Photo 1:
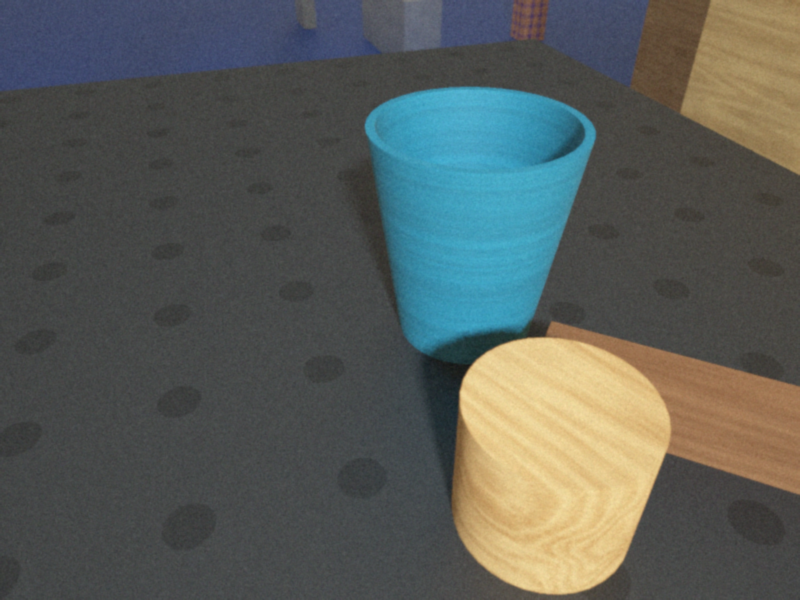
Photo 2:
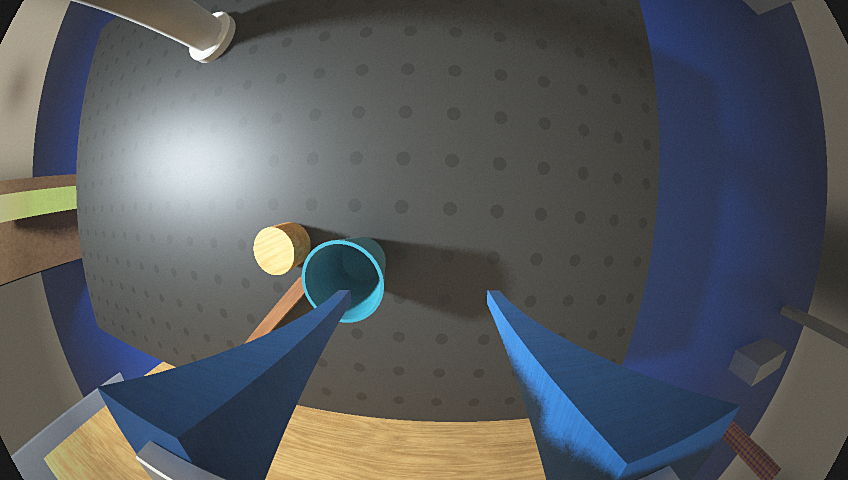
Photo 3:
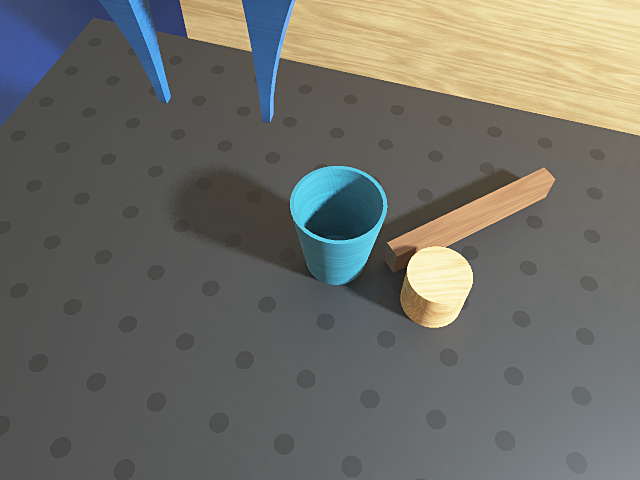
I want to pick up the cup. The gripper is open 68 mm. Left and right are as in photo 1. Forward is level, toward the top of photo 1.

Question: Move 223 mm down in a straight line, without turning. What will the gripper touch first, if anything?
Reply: The cup
